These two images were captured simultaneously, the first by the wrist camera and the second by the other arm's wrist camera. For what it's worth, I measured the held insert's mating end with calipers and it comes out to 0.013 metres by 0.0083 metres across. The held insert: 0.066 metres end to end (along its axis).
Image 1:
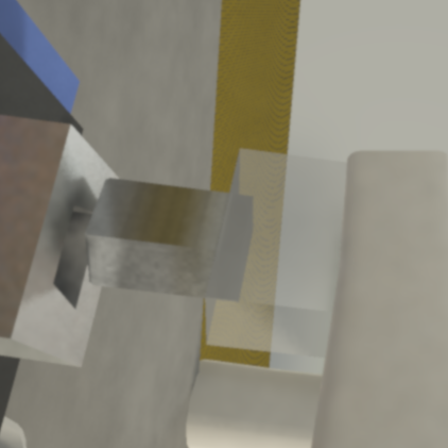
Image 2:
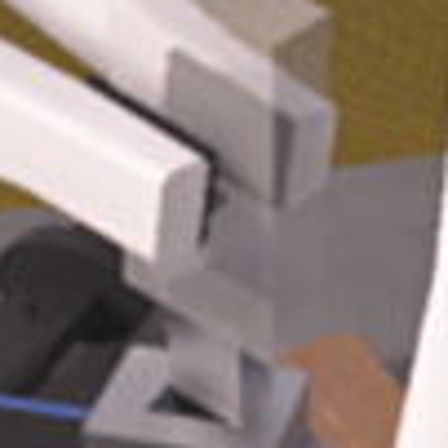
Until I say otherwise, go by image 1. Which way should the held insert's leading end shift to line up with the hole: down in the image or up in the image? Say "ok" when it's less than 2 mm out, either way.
Down
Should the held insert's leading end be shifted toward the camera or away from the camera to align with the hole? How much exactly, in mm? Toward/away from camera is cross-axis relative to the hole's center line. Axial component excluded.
1.0 mm toward
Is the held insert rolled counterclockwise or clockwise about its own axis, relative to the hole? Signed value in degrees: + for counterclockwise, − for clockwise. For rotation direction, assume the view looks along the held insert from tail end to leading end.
-26
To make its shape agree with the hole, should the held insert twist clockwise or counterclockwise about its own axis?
Counterclockwise
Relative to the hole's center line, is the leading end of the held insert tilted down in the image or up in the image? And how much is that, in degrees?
1 deg down
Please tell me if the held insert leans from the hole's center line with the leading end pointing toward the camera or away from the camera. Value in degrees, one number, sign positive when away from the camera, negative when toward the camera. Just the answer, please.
-8
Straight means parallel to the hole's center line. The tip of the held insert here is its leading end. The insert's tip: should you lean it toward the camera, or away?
away
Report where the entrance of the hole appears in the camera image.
(76, 253)
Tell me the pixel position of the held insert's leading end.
(98, 226)
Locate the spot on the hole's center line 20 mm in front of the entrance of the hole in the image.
(227, 274)
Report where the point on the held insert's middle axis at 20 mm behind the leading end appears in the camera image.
(251, 245)
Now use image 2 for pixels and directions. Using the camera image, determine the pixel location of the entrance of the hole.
(198, 400)
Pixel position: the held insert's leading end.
(225, 394)
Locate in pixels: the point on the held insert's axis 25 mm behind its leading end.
(222, 256)
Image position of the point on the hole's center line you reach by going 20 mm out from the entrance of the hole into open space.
(192, 280)
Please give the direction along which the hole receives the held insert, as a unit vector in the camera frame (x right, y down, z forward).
[-0.09, 0.77, 0.63]
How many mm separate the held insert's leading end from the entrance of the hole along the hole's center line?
1.9 mm
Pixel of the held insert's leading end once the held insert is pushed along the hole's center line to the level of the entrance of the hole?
(225, 405)
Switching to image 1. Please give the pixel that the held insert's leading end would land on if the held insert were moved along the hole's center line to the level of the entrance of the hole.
(84, 224)
